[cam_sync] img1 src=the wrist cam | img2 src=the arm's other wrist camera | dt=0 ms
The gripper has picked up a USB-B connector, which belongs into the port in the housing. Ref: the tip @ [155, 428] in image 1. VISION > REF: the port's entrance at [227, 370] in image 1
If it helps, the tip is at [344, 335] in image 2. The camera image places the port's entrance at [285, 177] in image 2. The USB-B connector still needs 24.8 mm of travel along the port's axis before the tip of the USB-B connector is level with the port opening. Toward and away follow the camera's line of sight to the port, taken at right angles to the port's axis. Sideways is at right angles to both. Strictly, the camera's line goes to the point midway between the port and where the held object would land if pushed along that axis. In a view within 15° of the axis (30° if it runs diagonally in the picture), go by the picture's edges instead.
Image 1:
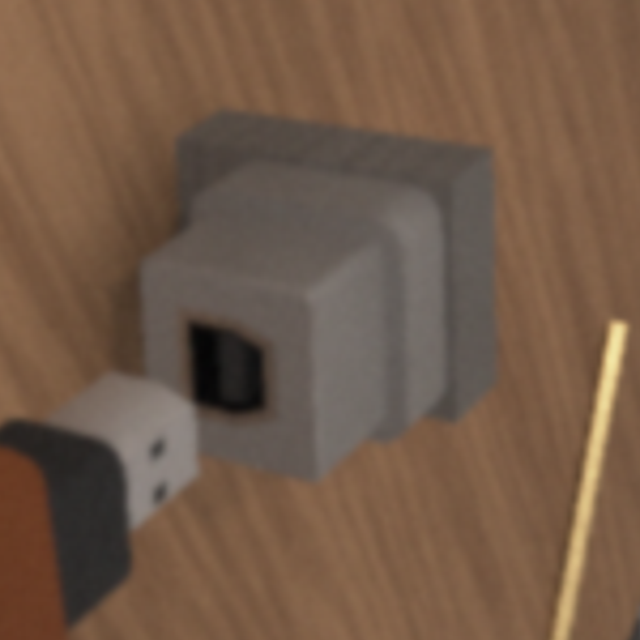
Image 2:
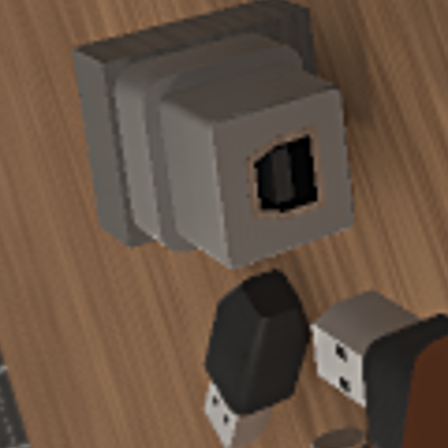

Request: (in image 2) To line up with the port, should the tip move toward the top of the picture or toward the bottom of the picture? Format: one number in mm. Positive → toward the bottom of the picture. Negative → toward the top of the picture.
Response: -11.1

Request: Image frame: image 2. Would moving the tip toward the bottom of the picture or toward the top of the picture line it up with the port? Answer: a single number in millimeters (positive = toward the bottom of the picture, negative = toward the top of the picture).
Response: -11.1
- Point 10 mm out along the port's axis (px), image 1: [168, 418]
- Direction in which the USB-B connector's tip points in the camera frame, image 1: [0.60, -0.26, 0.75]
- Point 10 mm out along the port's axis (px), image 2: [330, 201]
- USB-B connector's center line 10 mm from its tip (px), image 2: [398, 371]
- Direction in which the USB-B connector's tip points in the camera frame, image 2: [-0.57, -0.17, 0.80]
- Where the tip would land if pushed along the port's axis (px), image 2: [231, 260]
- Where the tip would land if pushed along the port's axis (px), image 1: [307, 306]
